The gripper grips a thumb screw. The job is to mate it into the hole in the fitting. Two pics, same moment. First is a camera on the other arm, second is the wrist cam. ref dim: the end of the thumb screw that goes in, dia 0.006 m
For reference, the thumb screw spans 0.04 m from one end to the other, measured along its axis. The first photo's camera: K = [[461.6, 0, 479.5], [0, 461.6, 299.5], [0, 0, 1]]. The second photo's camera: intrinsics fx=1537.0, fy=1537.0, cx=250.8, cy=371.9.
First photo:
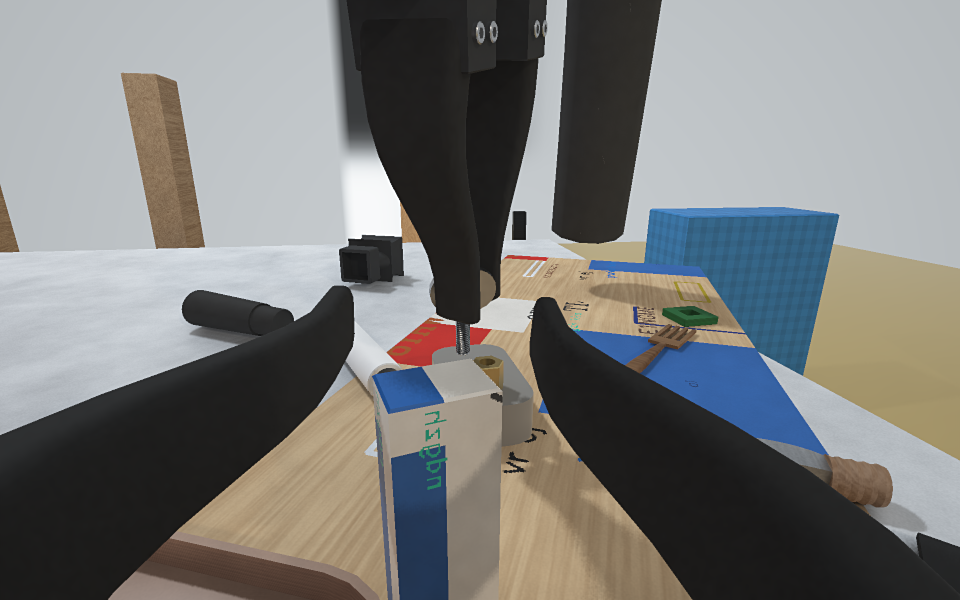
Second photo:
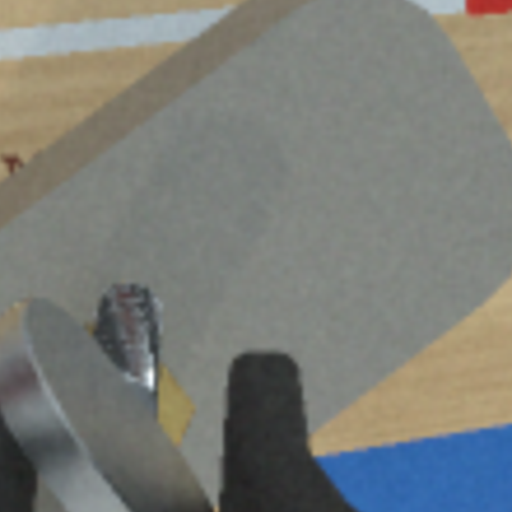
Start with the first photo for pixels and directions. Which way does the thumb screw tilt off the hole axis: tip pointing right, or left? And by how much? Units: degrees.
0°
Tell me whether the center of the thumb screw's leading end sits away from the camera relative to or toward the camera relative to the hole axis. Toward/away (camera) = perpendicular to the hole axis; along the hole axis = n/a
away
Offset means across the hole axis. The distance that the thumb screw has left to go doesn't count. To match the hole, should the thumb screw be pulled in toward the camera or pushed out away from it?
Pulled in
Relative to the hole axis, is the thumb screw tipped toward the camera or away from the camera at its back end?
toward
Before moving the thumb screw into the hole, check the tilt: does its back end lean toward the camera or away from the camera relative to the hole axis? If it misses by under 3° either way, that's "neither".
toward
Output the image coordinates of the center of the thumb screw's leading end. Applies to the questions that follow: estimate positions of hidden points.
(463, 351)
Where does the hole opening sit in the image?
(487, 361)
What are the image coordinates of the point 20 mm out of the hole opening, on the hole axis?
(487, 316)
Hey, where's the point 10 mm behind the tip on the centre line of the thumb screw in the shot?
(462, 332)
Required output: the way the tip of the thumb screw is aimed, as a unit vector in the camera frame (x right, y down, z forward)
[-0.01, 0.86, 0.51]
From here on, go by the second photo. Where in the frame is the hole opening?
(122, 420)
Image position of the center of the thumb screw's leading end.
(129, 311)
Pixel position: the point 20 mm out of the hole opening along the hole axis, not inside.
(167, 496)
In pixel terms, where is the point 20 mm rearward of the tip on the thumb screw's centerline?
(120, 400)
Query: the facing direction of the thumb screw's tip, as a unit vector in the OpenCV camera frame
[-0.04, -0.38, 0.92]
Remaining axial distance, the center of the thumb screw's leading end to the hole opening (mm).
3 mm
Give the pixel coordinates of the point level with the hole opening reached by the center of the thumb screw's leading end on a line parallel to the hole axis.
(124, 304)
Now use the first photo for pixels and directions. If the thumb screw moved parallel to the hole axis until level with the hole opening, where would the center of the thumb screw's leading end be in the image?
(463, 357)
